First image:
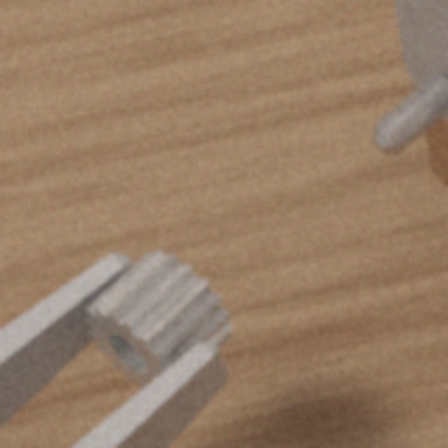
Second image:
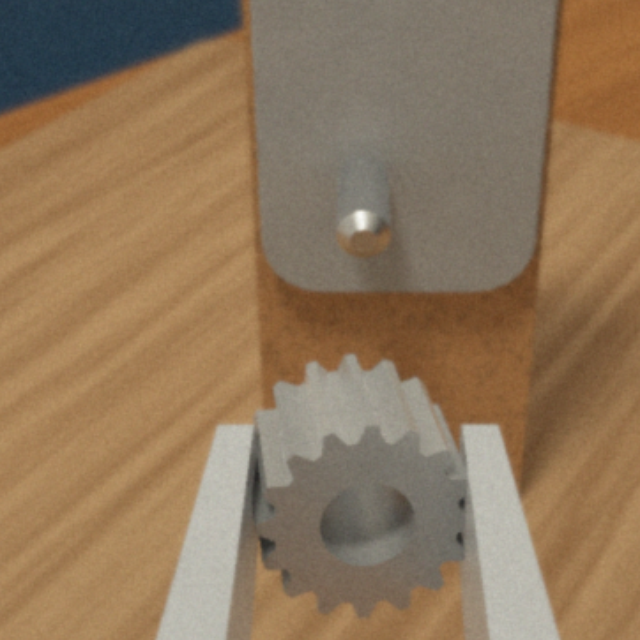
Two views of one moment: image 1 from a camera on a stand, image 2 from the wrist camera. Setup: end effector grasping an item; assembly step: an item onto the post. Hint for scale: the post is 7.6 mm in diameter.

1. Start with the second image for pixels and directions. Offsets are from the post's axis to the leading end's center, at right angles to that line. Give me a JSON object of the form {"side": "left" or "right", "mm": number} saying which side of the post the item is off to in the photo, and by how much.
{"side": "left", "mm": 2.0}

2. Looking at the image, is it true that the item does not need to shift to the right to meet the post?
No

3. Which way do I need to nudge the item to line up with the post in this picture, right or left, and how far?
Right, 2.0 mm

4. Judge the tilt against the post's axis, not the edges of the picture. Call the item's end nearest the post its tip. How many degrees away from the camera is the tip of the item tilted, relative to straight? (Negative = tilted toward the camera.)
12°

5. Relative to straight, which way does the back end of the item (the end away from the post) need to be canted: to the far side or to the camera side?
Far side

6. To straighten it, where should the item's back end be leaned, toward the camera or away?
It should be leaned away from the camera.

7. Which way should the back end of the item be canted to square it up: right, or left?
It should be canted left.

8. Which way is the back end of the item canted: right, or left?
It's canted right.

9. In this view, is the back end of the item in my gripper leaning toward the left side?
No

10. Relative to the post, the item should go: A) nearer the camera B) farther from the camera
B

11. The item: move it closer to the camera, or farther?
Farther
